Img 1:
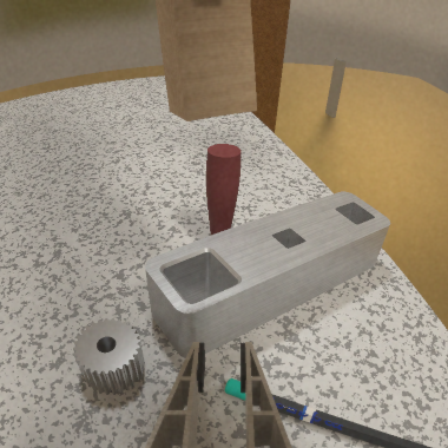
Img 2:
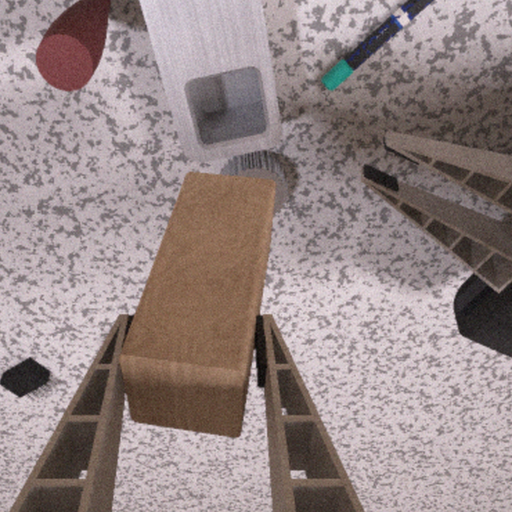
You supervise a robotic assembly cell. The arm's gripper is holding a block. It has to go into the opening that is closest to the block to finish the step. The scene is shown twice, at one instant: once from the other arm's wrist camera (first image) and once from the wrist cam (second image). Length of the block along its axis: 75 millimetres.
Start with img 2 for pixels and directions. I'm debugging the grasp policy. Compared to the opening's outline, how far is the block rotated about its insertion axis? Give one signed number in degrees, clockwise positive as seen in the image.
13°
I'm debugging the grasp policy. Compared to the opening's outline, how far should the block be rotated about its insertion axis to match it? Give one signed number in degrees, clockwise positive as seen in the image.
-13°
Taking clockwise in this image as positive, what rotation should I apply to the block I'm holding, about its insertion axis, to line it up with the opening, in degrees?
-13°
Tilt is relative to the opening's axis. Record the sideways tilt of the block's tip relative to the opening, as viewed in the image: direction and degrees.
Right, 10°
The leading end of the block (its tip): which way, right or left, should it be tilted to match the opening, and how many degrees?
Left, 10°
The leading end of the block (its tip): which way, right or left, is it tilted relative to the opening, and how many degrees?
Right, 10°
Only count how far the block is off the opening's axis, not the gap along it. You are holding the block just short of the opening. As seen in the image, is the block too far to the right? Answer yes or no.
No
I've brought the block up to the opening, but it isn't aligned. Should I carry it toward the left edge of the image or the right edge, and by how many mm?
The right edge, 1.2 mm
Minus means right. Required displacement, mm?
-1.2 mm
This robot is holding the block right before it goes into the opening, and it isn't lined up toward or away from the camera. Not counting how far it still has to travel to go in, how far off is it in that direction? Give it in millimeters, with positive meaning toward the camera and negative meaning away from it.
+4.4 mm
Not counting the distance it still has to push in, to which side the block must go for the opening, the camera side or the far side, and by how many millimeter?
To the far side, 4.4 mm.
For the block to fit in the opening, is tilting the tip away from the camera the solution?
Yes
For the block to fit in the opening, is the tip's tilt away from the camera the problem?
No
